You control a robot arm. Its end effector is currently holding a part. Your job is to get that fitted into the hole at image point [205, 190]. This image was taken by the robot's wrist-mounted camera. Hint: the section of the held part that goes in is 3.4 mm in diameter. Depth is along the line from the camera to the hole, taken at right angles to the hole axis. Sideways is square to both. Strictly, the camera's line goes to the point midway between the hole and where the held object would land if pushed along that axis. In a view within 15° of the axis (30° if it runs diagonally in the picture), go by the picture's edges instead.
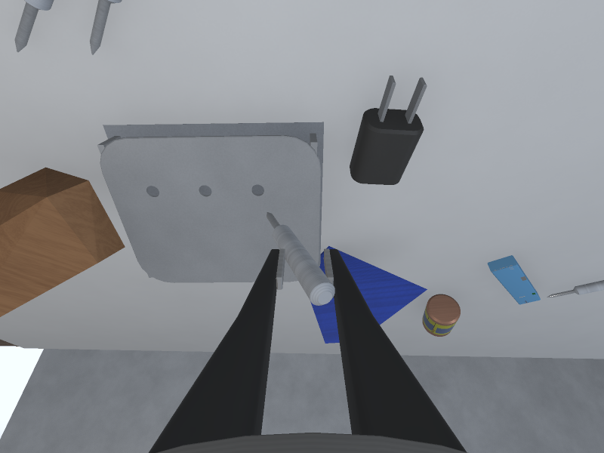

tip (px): (267, 212)
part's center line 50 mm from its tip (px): (300, 261)
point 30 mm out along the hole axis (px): (185, 222)
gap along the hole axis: 1.2 mm
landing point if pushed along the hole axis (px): (267, 211)
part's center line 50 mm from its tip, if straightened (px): (254, 279)
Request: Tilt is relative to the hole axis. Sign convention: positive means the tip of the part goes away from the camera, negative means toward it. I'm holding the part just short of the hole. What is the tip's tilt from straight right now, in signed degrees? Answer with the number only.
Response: 15
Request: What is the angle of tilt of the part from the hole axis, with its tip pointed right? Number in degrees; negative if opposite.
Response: -16
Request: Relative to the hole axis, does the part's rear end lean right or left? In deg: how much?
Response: right, 16°
